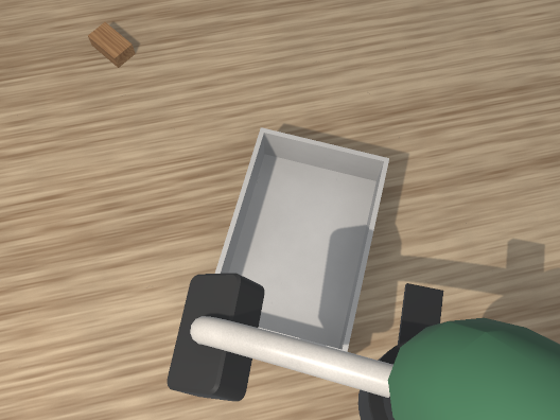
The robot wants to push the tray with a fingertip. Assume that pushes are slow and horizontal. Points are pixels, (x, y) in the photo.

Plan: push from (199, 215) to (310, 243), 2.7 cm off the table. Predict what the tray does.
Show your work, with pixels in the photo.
In the photo, it goes mostly right.
The center of mass is at (299, 244).
The push's line passes through the center of mass.
Pushing right, through the center of mass, slides it with almost no turn.
Answer: It slides along with almost no turn.
